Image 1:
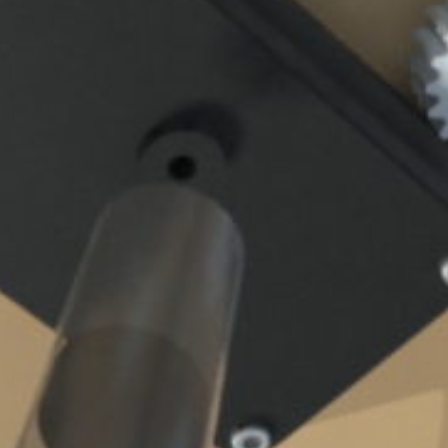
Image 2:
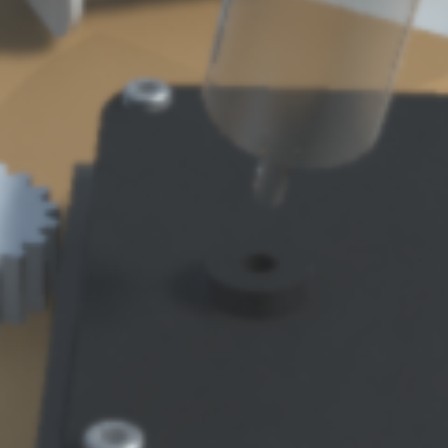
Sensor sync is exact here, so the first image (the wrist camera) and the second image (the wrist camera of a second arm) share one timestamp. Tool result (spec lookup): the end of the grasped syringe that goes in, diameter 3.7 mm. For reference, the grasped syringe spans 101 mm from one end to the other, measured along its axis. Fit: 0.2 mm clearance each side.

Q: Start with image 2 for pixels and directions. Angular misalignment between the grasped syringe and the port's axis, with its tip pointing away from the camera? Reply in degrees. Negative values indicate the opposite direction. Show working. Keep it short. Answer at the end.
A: If it were straight, the grasped syringe would be seen about 62° from end-on
It's seen about 48° from end-on
Its back end leans 62 - 48 = 14° nearer to the camera, so its tip points further from the camera
Answer: 14
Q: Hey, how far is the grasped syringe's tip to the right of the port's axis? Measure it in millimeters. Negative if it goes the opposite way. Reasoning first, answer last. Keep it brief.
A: Tip at (266, 197), port at (258, 263)
Gap along the axis ≈ 8.7 mm
Pushed straight in, it lands at (263, 271)
Its miss has a component of 5.3 px to the right
Scale that way ≈ 9.43 px/mm
Offset = 5.3 / 9.43 = 0.6 mm
Answer: 0.6
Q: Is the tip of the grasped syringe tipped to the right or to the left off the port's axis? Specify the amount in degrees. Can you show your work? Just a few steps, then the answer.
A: Tip at (266, 197)
20 mm back along its center line: (308, 44)
If it were straight, that would be at (274, 12)
The difference has a component of 35.4 px to the right
At about 10.26 px/mm, that's 35.4 / 10.26 = 3.5 mm
Its back end leans asin(3.5 / 20) = 10° that way, so its tip points to the left
Answer: left, 10°
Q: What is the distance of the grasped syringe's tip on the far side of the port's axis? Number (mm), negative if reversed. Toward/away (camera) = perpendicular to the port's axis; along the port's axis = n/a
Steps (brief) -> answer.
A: Image 2: tip at (266, 197), port at (258, 263)
Image 1: tip at (181, 199), port at (182, 168)
Let g be the gap along the axis, d the offset away from image 2's camera, and s the offset to the right in image 2
s ≈ 0.6 mm
In image 2 it looks 6.7 mm out along the axis: 0.87 g + 0.5 d = 6.7
In image 1 it looks -1.3 mm across the axis (right is positive): 0.48 d - 0.88 s = -1.3
Solving: g = 8.6 mm, d = -1.6 mm
Answer: -1.6
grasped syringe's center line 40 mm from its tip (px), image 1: (129, 391)
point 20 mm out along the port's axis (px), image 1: (210, 254)
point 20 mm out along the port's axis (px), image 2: (265, 87)
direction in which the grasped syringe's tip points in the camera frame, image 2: [-0.19, 0.54, 0.82]
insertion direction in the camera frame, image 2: [-0.03, 0.74, 0.67]
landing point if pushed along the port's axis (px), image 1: (170, 164)
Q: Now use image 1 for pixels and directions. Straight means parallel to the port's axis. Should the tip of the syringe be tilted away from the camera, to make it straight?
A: No
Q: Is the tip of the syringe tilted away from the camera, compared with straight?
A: Yes
